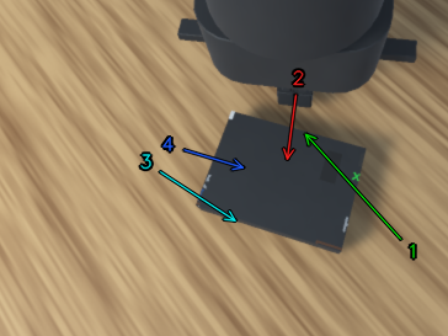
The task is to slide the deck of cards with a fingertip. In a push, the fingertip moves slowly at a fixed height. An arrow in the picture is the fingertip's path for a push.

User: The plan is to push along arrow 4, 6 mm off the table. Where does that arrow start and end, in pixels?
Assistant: From [184, 150] to [242, 167]

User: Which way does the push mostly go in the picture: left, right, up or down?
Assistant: right

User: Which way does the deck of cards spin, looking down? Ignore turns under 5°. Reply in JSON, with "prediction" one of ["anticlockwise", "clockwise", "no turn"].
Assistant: {"prediction": "no turn"}
